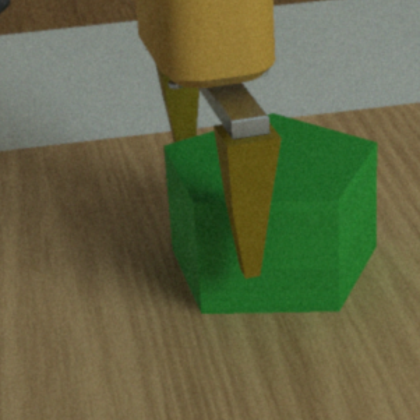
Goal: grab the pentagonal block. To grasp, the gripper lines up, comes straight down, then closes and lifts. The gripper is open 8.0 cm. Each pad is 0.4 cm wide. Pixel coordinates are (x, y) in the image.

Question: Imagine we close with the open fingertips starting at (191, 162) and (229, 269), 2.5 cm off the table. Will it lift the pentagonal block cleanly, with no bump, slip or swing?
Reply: Yes
